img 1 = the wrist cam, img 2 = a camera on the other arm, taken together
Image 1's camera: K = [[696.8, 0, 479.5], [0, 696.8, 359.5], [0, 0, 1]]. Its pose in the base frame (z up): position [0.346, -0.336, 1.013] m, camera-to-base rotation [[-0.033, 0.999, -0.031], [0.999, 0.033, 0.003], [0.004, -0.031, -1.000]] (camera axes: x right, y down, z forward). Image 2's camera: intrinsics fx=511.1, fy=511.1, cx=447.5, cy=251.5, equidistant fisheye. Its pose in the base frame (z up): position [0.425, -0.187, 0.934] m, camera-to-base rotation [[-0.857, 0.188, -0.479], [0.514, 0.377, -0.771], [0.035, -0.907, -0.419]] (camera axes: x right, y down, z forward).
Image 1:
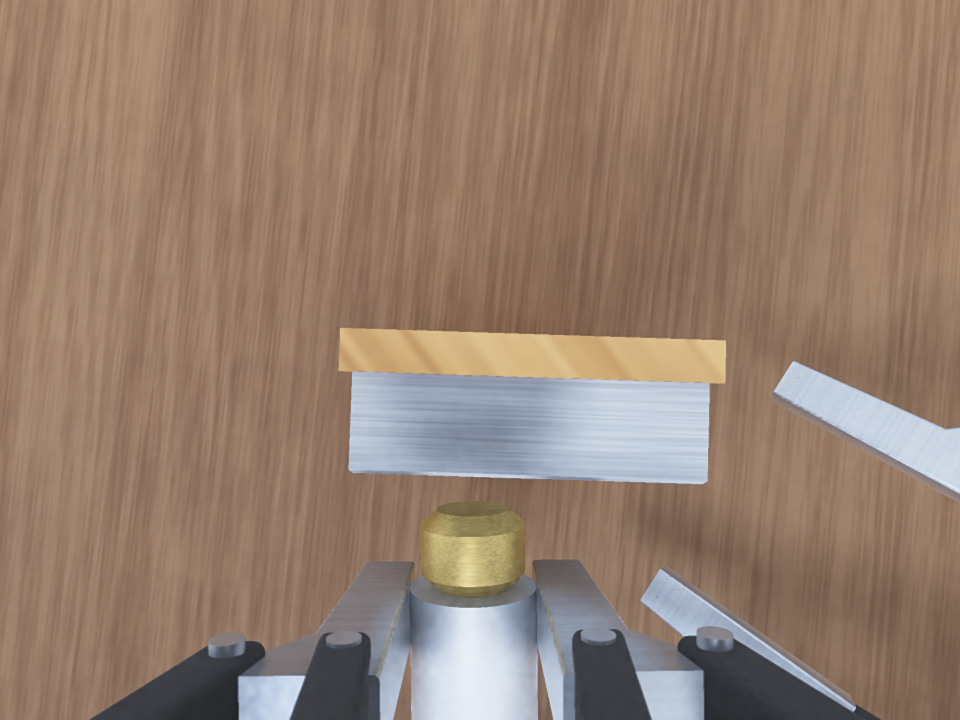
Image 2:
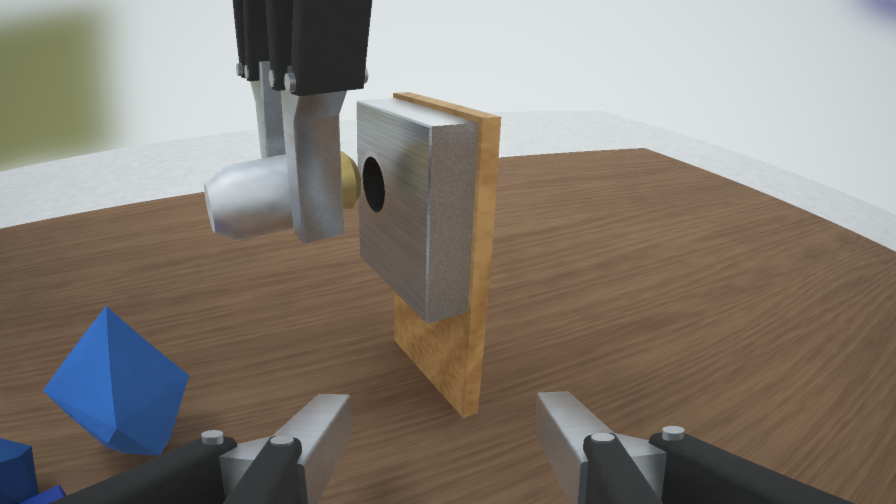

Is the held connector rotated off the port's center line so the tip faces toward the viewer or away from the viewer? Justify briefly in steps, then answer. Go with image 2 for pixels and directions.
If it were straight, the held connector would be seen about 70° from end-on
It's seen about 69° from end-on
Its rear end leans 70 - 69 = 1° toward the viewer, so its tip points away from the viewer
So: Away
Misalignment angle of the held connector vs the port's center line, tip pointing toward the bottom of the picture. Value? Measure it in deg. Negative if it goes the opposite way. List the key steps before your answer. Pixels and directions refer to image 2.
Tip at (352, 178)
30 mm back along its center line: (263, 196)
If it were straight, that would be at (262, 192)
The difference has a component of 4.4 px toward the bottom of the picture
At about 3.28 px/mm, that's 4.4 / 3.28 = 1.3 mm
Its rear end leans asin(1.3 / 30) = 2° that way, so its tip points toward the top of the picture
So: -2
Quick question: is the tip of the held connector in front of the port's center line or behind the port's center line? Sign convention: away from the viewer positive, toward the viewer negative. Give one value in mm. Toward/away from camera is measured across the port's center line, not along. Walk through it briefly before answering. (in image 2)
Image 2: tip at (352, 178), port at (373, 184)
Image 1: tip at (472, 508), port at (455, 457)
Let g be the gap along the axis, d the offset away from image 2's camera, and s the offset downward in image 2
s ≈ -3.0 mm
In image 2 it looks 6.3 mm out along the axis: 0.93 g + 0.37 d = 6.3
In image 1 it looks 3.3 mm across the axis (right is positive): -0.94 d + 0.34 s = 3.3
Solving: g = 8.6 mm, d = -4.6 mm
So: -4.6
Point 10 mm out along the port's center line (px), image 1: (453, 510)
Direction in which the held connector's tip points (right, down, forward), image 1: [-0.01, -1.00, 0.00]
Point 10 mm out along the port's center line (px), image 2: (345, 188)
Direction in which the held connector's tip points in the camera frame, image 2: [0.83, -0.23, 0.50]
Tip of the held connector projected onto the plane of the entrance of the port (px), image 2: (377, 174)
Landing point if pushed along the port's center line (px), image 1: (473, 460)
